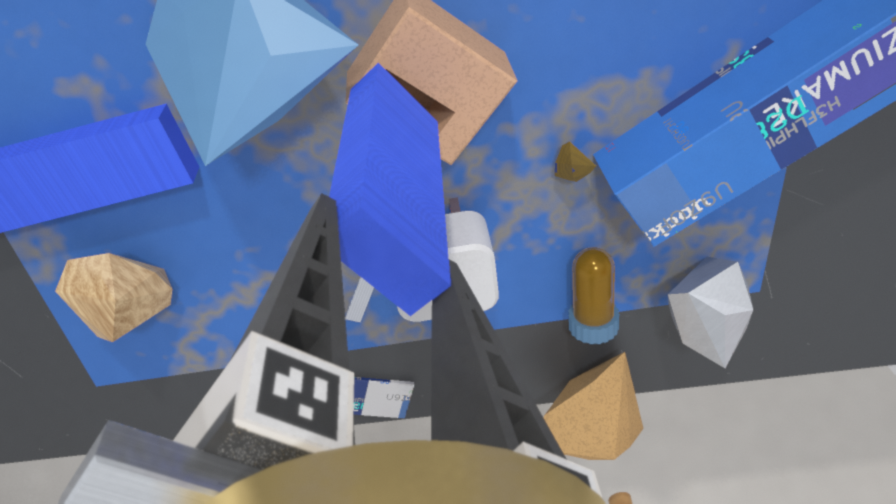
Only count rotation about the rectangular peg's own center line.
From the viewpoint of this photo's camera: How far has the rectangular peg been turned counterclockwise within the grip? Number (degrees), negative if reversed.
-12
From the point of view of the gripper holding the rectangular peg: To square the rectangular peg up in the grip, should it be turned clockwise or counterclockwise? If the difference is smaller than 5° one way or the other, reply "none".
counterclockwise
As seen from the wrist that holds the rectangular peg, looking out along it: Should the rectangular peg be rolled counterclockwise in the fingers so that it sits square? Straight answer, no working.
yes
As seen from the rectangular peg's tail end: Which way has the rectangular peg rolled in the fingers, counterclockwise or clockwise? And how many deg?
clockwise, 12°
